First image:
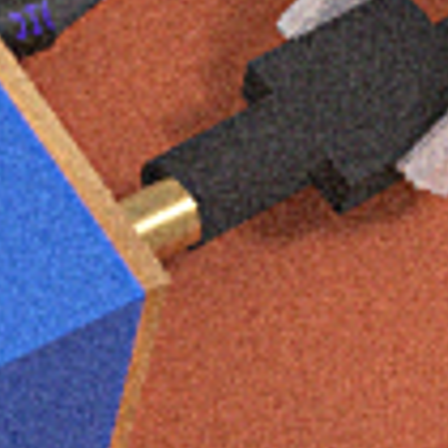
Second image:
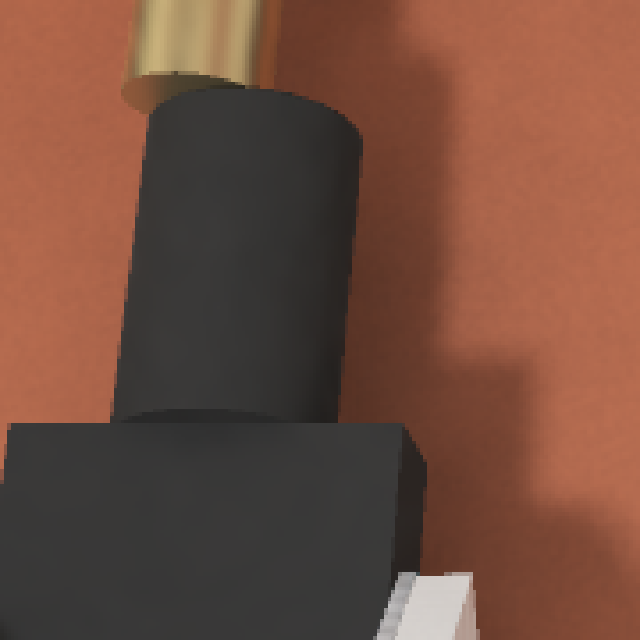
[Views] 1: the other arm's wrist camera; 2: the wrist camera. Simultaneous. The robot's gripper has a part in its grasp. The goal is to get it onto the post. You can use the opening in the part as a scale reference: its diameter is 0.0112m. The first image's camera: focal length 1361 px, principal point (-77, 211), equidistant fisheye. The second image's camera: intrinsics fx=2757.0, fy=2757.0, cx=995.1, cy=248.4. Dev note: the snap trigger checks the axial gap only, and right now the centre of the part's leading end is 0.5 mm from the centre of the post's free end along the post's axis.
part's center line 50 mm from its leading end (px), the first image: (413, 72)

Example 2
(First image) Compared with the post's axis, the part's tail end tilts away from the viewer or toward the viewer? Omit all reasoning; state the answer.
toward
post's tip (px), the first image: (180, 210)
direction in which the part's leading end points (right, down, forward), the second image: [-0.01, -0.92, 0.39]
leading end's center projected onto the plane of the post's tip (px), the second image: (257, 124)

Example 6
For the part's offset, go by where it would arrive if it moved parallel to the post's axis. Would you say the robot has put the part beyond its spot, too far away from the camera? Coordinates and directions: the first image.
Yes
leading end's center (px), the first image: (167, 206)
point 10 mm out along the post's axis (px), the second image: (179, 232)
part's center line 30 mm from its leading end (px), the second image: (214, 526)
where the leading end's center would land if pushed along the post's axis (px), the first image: (165, 208)
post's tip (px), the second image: (196, 101)
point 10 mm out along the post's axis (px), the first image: (235, 183)
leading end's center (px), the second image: (256, 130)

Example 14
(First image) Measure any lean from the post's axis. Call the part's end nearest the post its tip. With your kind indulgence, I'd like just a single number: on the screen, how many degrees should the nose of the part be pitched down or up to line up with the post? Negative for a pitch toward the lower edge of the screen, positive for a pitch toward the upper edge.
+2°

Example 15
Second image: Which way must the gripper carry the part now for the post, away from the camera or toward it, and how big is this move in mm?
Toward the camera, 2.9 mm.

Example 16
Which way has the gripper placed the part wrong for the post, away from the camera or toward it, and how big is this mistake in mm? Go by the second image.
Away from the camera, 2.9 mm.
